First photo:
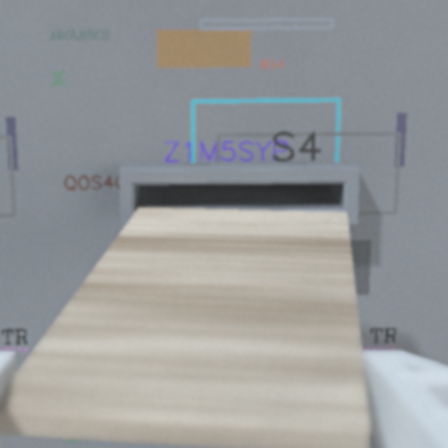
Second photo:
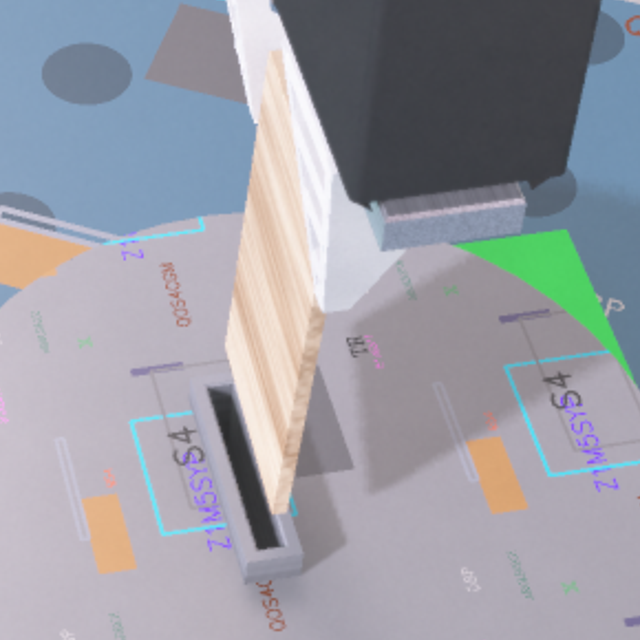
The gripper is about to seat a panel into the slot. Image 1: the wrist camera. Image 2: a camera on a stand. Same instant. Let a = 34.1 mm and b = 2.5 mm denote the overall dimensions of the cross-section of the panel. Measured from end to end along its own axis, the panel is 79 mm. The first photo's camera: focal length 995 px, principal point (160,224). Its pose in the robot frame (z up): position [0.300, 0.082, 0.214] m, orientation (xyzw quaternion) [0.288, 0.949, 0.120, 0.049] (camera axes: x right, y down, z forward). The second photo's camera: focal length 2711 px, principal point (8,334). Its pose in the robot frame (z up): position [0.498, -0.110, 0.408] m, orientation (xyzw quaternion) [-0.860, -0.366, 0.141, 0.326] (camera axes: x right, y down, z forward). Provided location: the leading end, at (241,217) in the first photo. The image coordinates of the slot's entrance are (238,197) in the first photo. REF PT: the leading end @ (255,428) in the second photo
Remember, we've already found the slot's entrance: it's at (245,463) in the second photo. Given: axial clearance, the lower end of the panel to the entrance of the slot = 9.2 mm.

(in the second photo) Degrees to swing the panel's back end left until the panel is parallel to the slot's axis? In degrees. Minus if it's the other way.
2

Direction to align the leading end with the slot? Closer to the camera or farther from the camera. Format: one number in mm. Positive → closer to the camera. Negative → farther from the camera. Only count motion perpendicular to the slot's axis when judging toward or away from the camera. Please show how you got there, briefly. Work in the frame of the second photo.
The second photo: leading end at (255,428), slot at (245,463)
The first photo: leading end at (241,217), slot at (238,197)
Let g be the gap along the axis, d the offset away from the second photo's camera, and s the offset to the right in the second photo
s ≈ 1.1 mm
In the second photo it looks 6.0 mm out along the axis: 0.63 g + 0.78 d = 6.0
In the first photo it looks -0.3 mm across the axis (right is positive): 0.86 d - 0.52 s = -0.3
Solving: g = 9.1 mm, d = 0.3 mm
=> 0.3

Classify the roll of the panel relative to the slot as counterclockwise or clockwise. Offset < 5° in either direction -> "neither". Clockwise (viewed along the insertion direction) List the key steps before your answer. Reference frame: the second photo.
Across its leading end, its midline runs from (247,429) to (262,427)
Matched to the slot, that would run from (247,429) to (262,427)
So it's rolled about 0°
=> neither

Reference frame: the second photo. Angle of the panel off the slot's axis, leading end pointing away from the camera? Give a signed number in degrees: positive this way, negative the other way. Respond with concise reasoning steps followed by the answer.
Leading end at (255,428)
50 mm back along its center line: (285,254)
If it were straight, that would be at (276,222)
The difference has a component of 29.1 px closer to the camera
At about 4.67 px/mm, that's 29.1 / 4.67 = 6.2 mm
Its back end leans asin(6.2 / 50) = 7° that way, so its leading end points farther from the camera
=> 7
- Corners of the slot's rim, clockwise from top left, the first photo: (133,185), (344,183), (343,210), (134,211)
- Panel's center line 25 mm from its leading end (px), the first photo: (228,260)
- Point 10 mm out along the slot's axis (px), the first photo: (242,211)
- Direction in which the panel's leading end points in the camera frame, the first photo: [0.15, -0.25, 0.96]
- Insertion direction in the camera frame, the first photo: [0.02, -0.26, 0.97]
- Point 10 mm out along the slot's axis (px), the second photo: (249,426)
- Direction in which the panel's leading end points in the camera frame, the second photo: [-0.02, 0.56, 0.83]
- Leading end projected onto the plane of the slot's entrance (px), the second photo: (251,462)
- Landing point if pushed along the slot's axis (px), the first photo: (238,203)

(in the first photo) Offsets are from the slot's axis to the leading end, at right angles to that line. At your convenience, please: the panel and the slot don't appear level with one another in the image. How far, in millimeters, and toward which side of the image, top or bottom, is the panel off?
Toward the bottom, 1.1 mm

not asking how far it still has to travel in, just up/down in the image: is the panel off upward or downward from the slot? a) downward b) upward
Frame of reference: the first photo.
a
